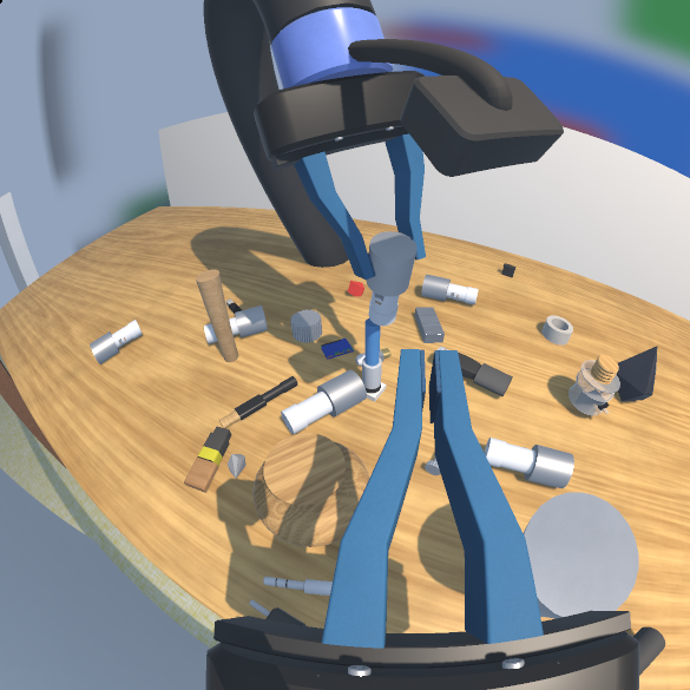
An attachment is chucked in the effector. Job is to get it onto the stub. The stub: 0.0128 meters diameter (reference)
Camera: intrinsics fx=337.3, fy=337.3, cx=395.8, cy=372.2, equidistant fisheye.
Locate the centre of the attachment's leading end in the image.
(382, 315)
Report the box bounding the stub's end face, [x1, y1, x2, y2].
[365, 317, 380, 326]
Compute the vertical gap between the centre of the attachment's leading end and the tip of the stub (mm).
3.7
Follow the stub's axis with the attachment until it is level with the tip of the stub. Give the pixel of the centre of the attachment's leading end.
(382, 318)
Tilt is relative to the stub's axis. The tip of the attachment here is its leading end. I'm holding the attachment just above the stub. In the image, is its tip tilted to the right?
No
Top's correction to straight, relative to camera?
16.8° away from the camera.
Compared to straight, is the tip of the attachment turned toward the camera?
No
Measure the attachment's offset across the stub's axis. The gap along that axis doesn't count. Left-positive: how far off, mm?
-7.5 mm
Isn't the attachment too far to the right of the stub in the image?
Yes
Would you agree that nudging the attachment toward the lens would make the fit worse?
No
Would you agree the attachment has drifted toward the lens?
No
